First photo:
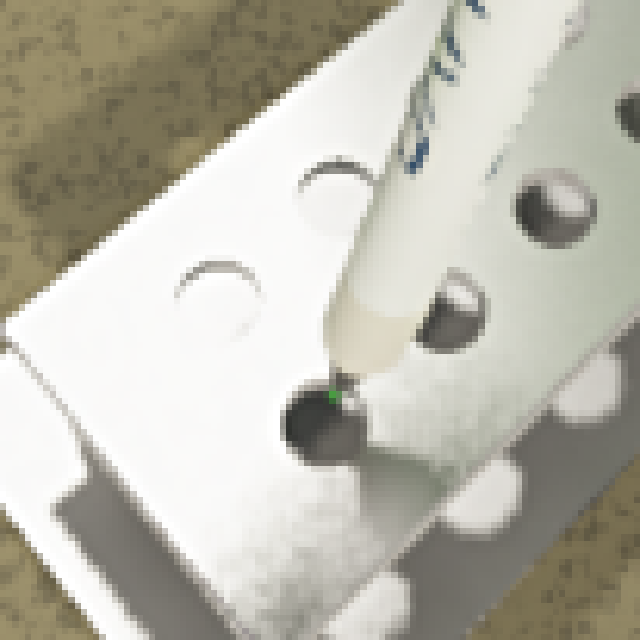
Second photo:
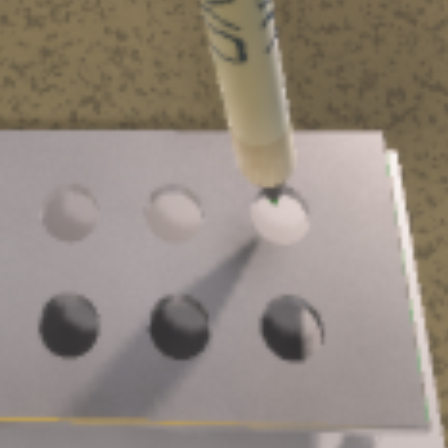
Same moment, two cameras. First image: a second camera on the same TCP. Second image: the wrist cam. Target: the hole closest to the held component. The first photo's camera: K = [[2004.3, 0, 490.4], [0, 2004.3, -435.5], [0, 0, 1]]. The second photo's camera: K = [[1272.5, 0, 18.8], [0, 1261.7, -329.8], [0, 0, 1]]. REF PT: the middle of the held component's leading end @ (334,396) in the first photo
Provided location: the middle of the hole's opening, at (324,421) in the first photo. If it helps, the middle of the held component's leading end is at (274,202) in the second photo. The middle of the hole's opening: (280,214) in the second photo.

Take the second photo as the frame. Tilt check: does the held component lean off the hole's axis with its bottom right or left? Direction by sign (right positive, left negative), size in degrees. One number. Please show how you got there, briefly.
Bottom at (274,202)
50 mm back along its center line: (245,49)
If it were straight, that would be at (300,71)
The difference has a component of 58.4 px left
At about 7.69 px/mm, that's 58.4 / 7.69 = 7.6 mm
Its back end leans asin(7.6 / 50) = 9° that way, so its bottom points right
=> 9
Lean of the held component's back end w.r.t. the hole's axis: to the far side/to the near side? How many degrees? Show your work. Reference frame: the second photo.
Bottom at (274,202)
50 mm back along its center line: (245,49)
If it were straight, that would be at (300,71)
The difference has a component of 8.3 px to the far side
At about 6.89 px/mm, that's 8.3 / 6.89 = 1.2 mm
Its back end leans asin(1.2 / 50) = 1° that way, so its bottom points to the near side
=> far side, 1°
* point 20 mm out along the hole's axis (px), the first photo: (329,353)
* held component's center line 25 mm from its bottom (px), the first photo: (381,294)
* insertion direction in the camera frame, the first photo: [-0.09, 0.66, 0.75]
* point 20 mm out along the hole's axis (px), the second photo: (289,169)
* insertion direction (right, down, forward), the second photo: [0.08, 0.67, 0.74]
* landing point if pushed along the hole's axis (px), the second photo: (272,213)
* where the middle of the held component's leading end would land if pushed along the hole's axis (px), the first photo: (333,413)
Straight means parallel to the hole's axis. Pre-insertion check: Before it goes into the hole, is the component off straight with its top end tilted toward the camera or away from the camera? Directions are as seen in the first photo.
Its top end is tilted 3° away from the camera.
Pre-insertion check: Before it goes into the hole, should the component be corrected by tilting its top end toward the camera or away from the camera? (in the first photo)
Its top end should be tilted 3° toward the camera.
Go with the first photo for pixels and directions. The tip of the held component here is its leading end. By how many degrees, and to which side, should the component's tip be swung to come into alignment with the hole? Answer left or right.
8 degrees, right
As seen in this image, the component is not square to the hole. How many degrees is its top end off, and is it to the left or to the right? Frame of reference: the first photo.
8 degrees, to the right
